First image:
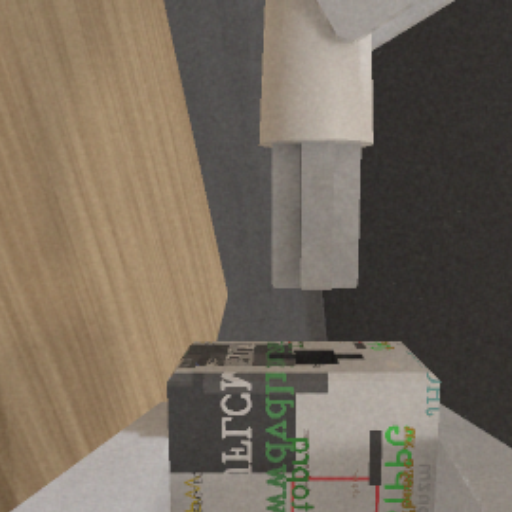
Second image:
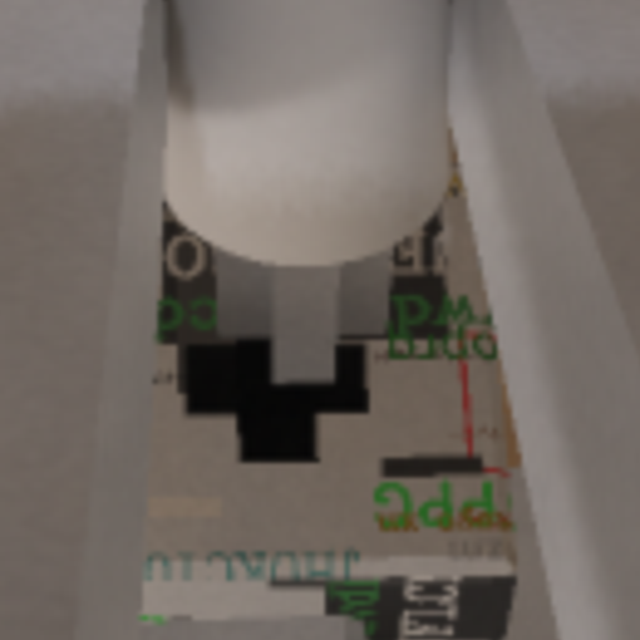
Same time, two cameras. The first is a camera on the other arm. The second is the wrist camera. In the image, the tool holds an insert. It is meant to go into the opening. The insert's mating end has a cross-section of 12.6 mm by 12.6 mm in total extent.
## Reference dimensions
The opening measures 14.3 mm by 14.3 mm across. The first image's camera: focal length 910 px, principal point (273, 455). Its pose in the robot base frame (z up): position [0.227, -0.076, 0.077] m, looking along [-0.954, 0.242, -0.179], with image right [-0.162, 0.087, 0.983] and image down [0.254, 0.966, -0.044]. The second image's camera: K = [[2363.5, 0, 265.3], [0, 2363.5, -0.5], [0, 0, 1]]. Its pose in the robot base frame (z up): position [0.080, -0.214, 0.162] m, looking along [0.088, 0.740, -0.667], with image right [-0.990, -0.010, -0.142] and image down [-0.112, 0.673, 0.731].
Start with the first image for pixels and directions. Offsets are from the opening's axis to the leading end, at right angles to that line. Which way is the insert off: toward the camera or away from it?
Away from the camera, 1.9 mm.
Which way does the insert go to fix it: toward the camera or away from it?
Toward the camera, 1.9 mm.
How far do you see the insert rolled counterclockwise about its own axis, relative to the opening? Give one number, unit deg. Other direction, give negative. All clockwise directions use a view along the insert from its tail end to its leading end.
0.0
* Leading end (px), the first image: (314, 287)
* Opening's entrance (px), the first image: (315, 356)
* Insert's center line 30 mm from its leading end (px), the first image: (316, 71)
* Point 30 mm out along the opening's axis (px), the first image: (318, 146)
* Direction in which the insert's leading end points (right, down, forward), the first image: [0.00, 0.97, 0.26]
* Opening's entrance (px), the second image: (276, 379)
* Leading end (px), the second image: (301, 311)
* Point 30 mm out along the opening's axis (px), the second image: (276, 169)
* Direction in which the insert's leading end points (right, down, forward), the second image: [0.00, 0.61, 0.80]
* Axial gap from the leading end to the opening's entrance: 10.2 mm
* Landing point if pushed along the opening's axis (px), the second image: (300, 376)
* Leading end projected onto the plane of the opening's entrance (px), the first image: (313, 354)
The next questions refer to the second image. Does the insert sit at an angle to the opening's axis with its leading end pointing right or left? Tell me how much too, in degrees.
0.0°
